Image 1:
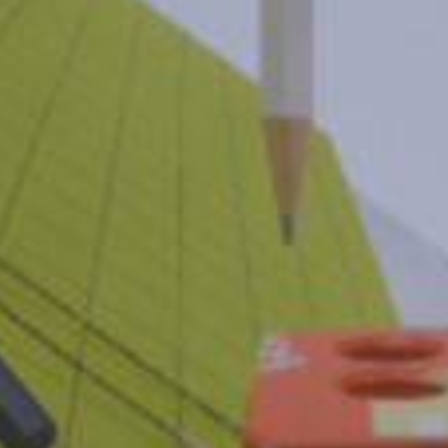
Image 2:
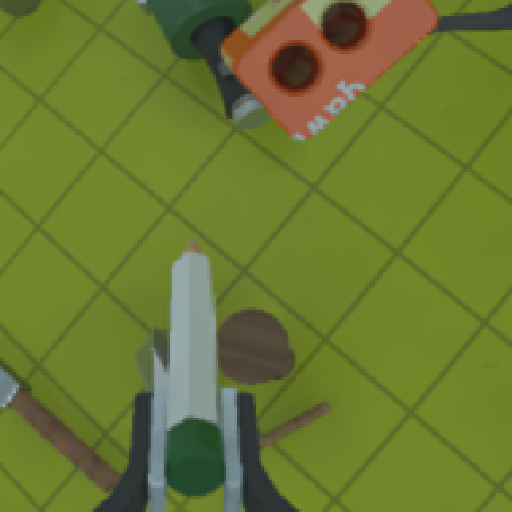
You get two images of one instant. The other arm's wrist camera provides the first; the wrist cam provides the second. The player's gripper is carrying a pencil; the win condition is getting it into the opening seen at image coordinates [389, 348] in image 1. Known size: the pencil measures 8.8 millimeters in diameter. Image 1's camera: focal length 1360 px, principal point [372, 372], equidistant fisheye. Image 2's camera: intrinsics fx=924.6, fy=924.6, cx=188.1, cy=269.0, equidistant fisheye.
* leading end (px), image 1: [287, 246]
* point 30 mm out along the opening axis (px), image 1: [388, 80]
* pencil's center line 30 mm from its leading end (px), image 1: [287, 37]
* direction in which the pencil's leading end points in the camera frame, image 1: [0.00, 0.98, 0.18]
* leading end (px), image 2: [192, 239]
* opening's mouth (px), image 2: [296, 68]
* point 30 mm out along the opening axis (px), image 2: [322, 88]
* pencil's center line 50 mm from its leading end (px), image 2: [193, 334]
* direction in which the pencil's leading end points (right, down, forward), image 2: [0.00, -0.38, 0.93]
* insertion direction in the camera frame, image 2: [-0.06, -0.34, 0.94]
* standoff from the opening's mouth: 4.7 mm
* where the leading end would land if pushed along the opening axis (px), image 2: [191, 233]
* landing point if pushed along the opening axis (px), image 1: [288, 278]

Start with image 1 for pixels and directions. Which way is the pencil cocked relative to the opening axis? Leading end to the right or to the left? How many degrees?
left, 1°

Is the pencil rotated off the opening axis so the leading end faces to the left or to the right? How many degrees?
left, 1°

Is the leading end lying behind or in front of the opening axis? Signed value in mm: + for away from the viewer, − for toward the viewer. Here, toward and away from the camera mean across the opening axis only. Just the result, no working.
+44.4

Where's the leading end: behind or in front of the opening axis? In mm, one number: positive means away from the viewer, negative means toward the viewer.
+44.4

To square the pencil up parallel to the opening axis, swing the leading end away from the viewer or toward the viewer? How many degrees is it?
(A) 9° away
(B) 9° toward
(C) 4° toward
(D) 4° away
D

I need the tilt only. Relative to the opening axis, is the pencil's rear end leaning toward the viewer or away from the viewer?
away

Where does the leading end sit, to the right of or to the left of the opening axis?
left

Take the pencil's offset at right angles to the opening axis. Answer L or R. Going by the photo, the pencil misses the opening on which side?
L
